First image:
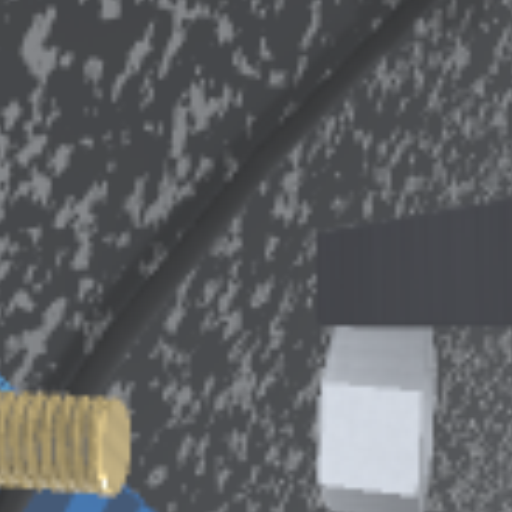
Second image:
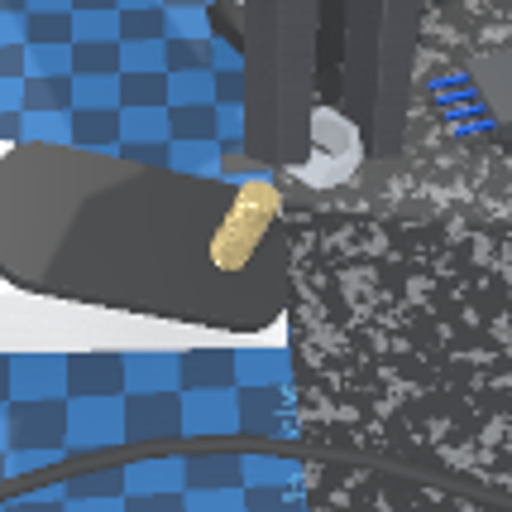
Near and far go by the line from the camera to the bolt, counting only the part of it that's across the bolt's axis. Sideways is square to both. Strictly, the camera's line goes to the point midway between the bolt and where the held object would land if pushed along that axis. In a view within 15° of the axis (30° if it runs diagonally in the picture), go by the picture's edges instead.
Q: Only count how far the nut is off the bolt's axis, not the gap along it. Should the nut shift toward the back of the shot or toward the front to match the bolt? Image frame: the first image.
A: Toward the front
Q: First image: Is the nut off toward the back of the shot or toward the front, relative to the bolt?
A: Toward the back
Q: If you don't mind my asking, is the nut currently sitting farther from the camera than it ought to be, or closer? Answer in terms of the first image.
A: farther
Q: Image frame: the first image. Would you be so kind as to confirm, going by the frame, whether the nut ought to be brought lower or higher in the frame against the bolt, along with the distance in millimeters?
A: Lower, 3.4 mm
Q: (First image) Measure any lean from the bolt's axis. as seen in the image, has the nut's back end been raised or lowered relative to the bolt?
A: it's been lowered.
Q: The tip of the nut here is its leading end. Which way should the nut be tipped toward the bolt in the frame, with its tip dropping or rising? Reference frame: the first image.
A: dropping
